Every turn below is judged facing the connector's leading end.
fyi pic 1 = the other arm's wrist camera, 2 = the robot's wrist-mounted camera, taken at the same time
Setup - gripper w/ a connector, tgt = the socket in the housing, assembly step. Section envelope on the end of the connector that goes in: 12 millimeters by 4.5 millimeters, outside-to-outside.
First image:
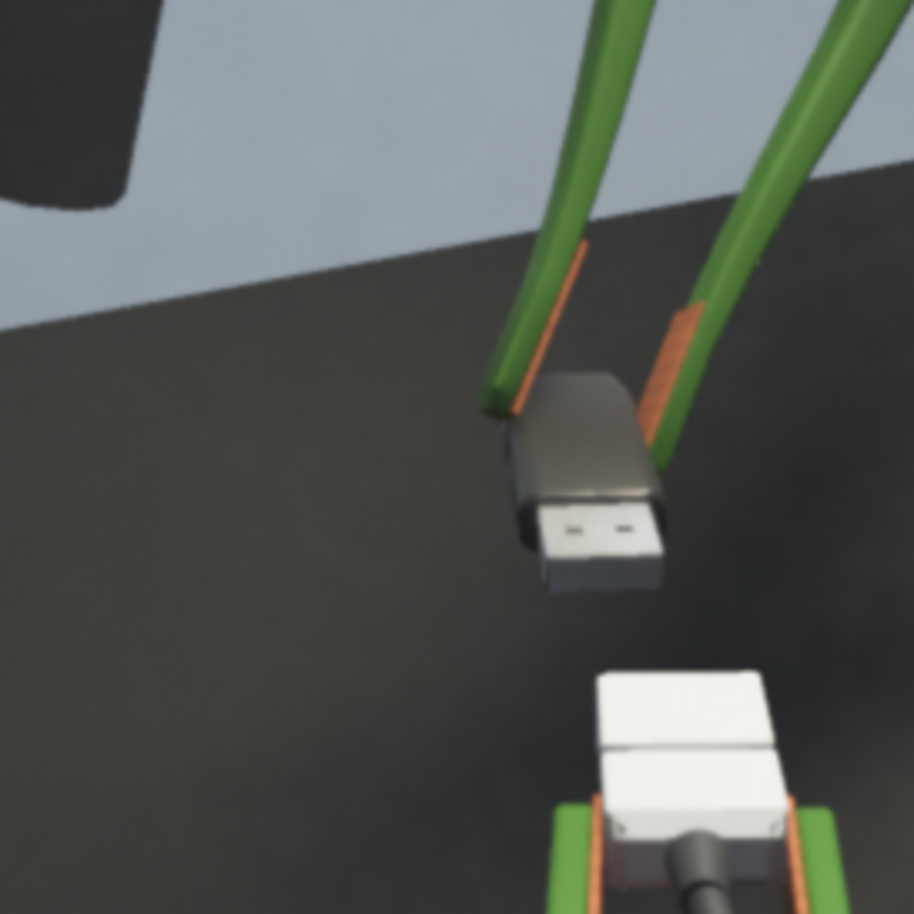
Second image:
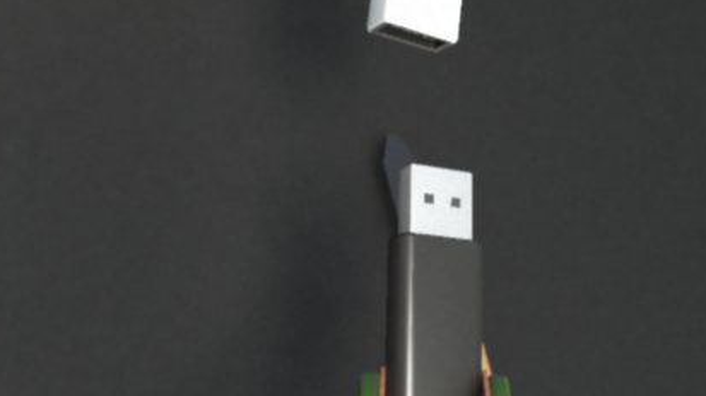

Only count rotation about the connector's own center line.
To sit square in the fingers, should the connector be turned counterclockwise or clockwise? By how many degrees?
29 degrees clockwise

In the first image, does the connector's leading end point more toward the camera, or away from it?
Toward
